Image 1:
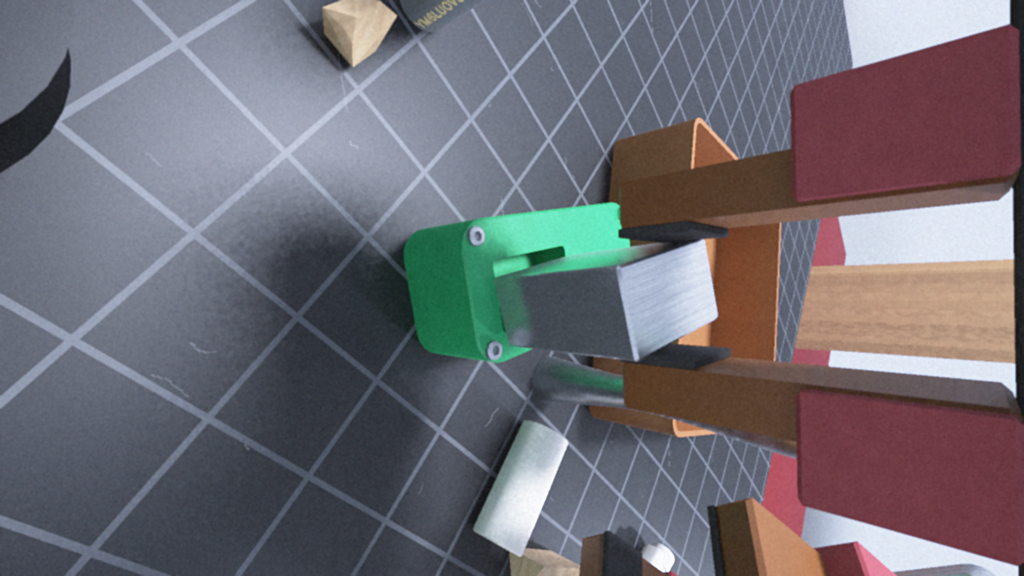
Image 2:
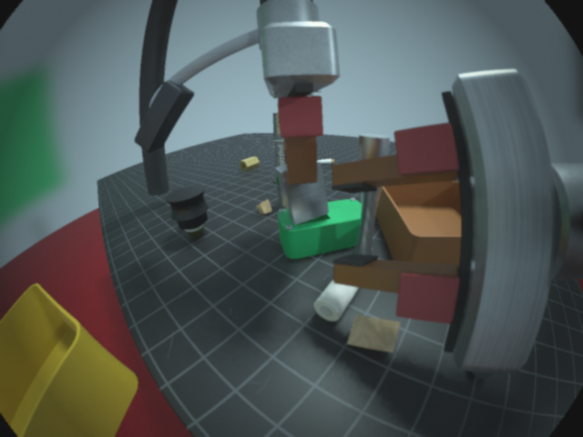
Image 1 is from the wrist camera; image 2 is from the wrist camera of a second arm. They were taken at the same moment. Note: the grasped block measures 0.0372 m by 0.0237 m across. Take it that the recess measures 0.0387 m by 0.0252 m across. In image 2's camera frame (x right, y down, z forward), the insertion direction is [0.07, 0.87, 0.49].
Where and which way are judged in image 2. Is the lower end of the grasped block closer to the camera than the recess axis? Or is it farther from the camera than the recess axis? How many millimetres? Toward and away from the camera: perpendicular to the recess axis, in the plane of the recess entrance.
4 mm closer

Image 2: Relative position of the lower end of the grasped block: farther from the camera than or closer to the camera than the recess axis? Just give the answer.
Closer

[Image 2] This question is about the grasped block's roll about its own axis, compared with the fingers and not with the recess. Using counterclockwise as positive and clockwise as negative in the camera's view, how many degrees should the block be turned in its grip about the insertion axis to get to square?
-13°

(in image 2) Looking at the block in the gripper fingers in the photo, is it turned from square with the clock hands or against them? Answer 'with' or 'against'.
against

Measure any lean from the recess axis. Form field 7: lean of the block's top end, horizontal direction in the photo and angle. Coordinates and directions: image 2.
Left, 10°

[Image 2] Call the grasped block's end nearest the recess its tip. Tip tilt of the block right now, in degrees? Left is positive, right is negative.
-10°

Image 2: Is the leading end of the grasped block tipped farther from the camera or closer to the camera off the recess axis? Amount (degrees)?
0 degrees

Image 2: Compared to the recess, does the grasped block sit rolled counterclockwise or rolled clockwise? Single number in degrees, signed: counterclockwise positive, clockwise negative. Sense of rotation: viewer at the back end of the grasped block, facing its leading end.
3

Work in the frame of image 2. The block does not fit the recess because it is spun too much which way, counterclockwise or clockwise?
counterclockwise
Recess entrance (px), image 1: (536, 286)
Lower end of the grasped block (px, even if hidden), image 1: (542, 298)
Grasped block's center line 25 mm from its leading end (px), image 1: (593, 296)
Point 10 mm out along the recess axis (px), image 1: (557, 285)
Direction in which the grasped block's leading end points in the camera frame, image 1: [-0.58, 0.03, 0.81]
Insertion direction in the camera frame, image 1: [-0.71, 0.01, 0.71]
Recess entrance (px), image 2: (309, 216)
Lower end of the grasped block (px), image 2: (308, 214)
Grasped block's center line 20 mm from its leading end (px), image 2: (304, 196)
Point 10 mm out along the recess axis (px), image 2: (309, 207)
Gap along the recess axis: 4 mm
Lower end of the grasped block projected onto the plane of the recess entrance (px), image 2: (308, 218)
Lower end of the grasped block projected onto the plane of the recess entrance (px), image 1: (533, 297)

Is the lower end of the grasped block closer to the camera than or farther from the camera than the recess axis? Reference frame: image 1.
Closer

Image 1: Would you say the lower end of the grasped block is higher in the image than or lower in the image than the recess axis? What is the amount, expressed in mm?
4 mm lower
